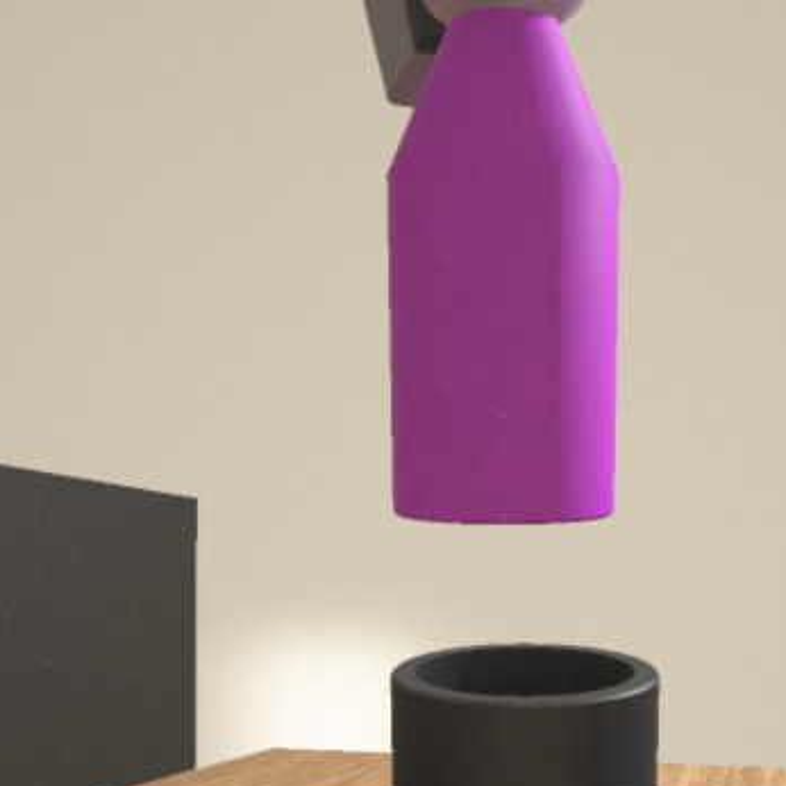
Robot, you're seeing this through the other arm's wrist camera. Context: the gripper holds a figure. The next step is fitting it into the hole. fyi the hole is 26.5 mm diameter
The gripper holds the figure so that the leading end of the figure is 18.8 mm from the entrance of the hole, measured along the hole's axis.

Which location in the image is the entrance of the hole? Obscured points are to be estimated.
(524, 669)
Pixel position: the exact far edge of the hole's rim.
(523, 647)
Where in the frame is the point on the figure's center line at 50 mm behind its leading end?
(503, 57)
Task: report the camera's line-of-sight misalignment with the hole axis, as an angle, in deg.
77 degrees
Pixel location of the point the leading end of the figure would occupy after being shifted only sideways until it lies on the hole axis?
(524, 513)
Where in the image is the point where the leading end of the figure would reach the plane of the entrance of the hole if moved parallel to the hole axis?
(504, 669)
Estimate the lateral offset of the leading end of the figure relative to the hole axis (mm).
2.5 mm
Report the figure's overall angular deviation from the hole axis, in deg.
0 degrees
